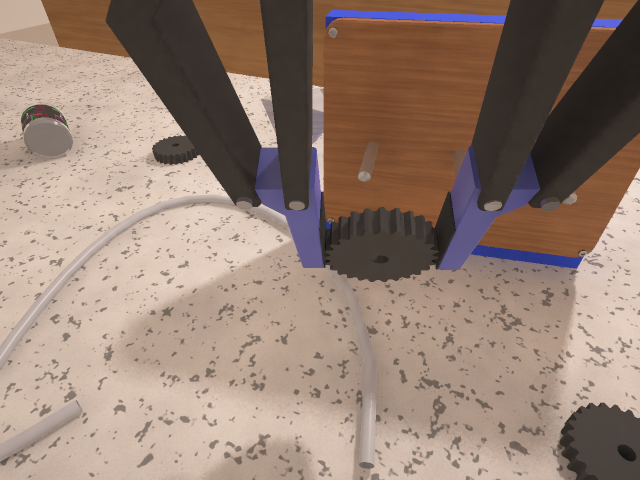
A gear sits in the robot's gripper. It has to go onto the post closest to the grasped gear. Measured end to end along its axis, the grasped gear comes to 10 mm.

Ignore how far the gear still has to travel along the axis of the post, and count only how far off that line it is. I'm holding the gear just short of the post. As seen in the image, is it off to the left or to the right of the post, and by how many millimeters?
To the right, 12.5 mm
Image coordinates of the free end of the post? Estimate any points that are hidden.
(363, 178)
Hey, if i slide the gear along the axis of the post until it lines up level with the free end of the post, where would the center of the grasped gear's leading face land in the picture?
(391, 172)
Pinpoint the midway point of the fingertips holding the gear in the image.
(379, 251)
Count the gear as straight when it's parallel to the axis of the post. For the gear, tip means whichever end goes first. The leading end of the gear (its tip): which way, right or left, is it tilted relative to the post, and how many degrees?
Left, 12°
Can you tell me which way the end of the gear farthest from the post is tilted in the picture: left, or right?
Right
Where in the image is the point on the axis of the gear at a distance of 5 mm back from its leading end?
(379, 249)
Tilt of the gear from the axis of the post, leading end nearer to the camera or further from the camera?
nearer
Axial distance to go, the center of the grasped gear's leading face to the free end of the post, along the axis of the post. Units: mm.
52.4 mm
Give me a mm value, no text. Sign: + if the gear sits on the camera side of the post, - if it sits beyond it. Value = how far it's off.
6.6
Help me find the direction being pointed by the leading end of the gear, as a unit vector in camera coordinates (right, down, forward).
[0.04, -0.87, 0.49]
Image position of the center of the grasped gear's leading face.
(379, 237)
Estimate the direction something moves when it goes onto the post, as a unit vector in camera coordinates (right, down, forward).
[0.22, -0.62, 0.75]
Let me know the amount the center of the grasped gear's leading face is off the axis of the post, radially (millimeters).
14.1
